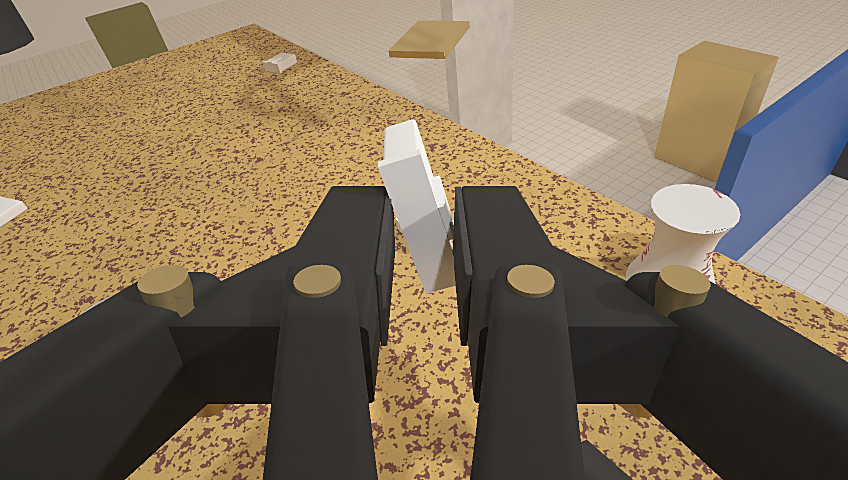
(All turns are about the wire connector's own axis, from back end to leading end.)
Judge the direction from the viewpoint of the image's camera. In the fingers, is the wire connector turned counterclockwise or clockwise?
Counterclockwise

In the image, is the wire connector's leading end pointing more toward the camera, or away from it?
Away
